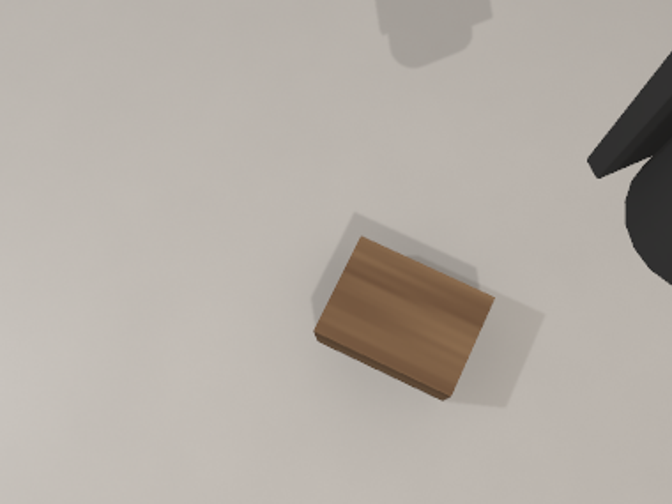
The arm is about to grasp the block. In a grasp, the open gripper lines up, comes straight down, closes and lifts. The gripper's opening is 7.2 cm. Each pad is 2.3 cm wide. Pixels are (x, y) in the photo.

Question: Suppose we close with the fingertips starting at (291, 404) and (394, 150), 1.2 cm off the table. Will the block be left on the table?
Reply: No.
